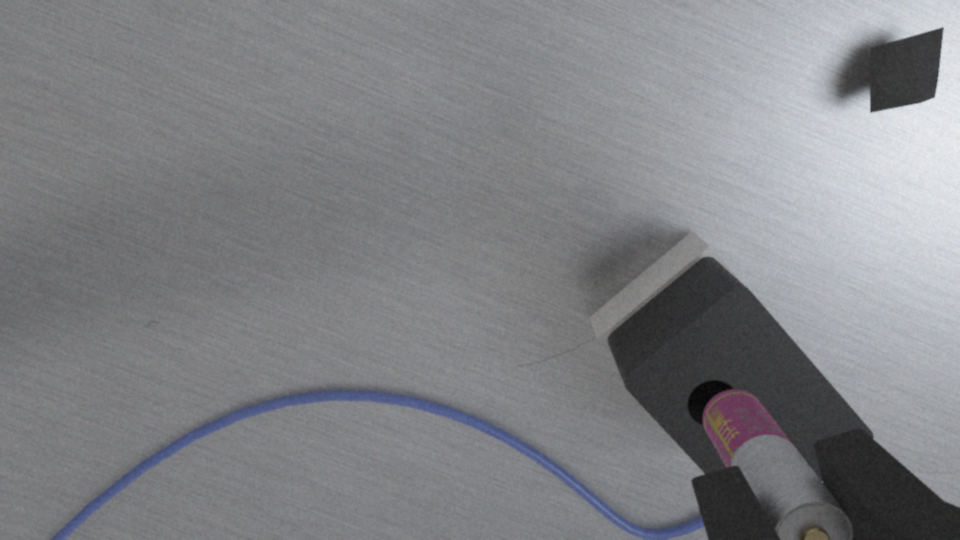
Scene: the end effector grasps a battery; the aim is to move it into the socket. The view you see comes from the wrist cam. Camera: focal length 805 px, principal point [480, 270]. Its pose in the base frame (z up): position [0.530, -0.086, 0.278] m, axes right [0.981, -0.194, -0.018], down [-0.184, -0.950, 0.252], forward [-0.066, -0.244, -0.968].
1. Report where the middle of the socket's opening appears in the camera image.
[712, 403]
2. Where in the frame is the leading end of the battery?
[732, 416]
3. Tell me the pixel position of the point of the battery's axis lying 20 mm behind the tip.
[759, 456]
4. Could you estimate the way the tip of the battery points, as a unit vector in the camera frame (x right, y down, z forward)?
[0.02, -0.25, 0.97]
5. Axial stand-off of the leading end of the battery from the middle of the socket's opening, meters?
0.041 m
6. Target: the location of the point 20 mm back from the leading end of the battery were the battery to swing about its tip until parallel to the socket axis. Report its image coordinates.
[759, 456]
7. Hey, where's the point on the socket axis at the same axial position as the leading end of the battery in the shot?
[757, 474]
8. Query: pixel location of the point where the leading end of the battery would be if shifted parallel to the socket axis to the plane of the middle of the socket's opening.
[691, 354]
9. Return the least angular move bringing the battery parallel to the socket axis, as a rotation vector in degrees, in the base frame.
[0, 0, 0]
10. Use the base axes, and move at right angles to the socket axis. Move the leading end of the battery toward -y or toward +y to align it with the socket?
-y
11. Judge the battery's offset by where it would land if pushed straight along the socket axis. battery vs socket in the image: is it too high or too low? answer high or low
high
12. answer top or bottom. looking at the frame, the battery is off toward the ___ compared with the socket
top
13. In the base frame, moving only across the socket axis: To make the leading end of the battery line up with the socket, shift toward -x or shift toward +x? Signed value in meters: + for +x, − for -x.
+0.004
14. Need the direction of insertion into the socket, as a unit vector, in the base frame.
[0.00, 0.00, -1.00]
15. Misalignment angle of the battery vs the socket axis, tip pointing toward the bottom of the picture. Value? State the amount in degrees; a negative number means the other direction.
0
